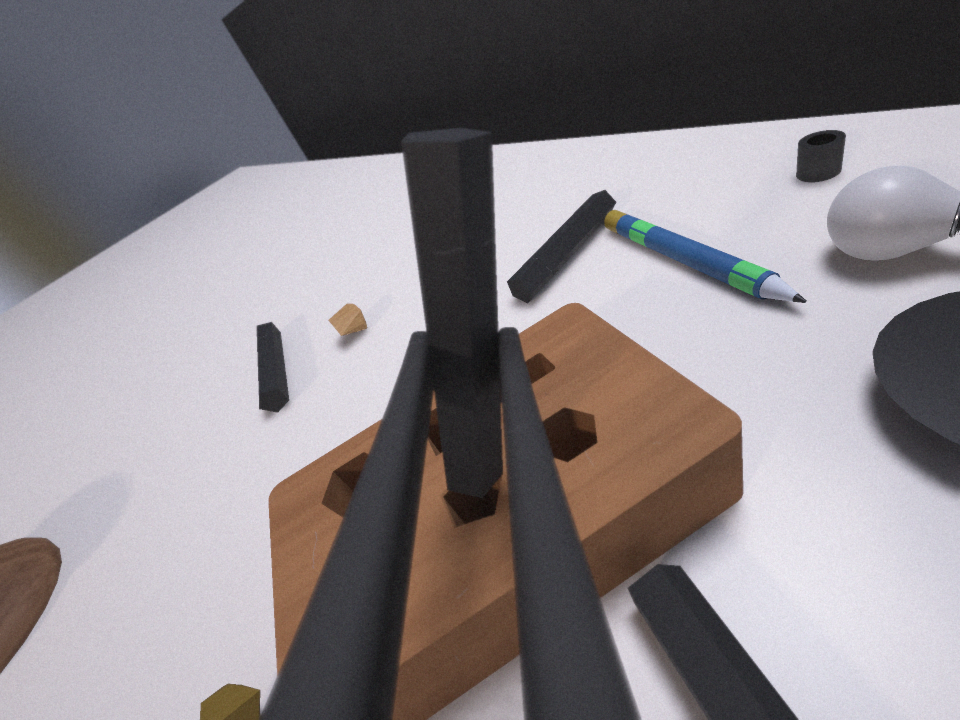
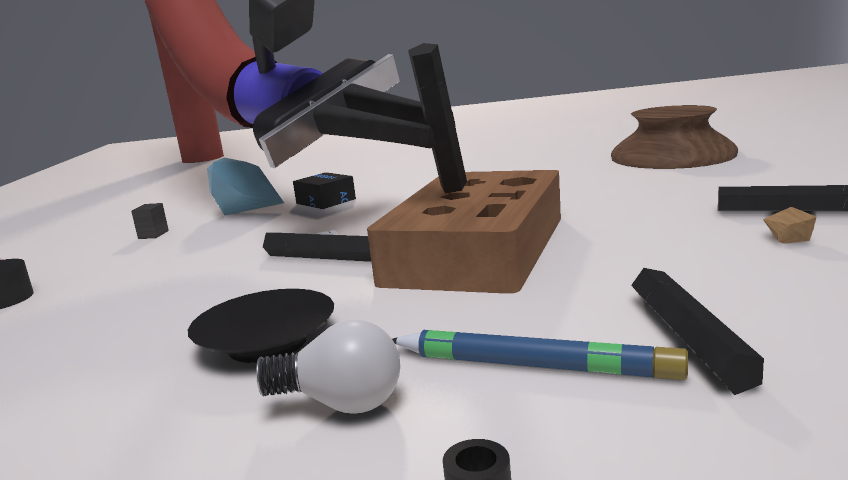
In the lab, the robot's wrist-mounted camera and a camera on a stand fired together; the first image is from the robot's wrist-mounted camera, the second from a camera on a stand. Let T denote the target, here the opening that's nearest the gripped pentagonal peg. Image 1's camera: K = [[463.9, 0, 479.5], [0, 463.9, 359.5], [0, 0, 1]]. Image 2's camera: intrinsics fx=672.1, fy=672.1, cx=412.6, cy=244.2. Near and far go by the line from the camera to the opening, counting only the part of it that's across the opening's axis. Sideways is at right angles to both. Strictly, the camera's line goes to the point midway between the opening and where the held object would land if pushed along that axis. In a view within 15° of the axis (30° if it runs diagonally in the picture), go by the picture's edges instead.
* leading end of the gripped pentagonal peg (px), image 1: (472, 475)
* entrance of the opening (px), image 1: (472, 494)
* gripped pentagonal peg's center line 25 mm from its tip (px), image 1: (467, 414)
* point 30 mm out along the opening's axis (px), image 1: (432, 440)
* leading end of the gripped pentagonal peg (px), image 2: (453, 185)
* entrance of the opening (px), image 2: (456, 195)
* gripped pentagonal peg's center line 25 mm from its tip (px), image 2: (446, 154)
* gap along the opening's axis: 8 mm
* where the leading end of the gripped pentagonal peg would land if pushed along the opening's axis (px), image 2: (454, 196)
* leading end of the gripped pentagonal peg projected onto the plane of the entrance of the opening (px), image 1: (481, 488)
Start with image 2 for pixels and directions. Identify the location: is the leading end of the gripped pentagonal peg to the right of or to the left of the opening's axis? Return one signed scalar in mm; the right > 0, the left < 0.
-1
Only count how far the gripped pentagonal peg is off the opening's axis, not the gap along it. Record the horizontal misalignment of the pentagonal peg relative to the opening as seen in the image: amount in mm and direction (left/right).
1 mm left
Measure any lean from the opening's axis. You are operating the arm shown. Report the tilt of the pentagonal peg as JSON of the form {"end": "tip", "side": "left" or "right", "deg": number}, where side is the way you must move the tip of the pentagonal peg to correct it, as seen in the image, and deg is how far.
{"end": "tip", "side": "left", "deg": 6.6}
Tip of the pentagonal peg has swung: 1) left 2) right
2
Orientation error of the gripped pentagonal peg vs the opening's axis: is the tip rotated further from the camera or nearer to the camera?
further
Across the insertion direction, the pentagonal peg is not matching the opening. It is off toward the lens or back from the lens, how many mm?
Toward the lens, 4 mm.
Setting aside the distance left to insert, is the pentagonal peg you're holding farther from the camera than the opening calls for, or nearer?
Nearer
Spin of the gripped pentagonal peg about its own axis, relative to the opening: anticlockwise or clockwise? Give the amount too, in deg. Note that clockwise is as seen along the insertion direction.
22.8° clockwise
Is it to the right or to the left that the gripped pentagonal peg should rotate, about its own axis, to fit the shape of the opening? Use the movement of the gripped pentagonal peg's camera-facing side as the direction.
right
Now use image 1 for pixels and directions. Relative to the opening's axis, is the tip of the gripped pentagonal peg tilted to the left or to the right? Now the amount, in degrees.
19.9° left
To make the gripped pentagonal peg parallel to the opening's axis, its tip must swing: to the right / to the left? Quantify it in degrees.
19.9° right
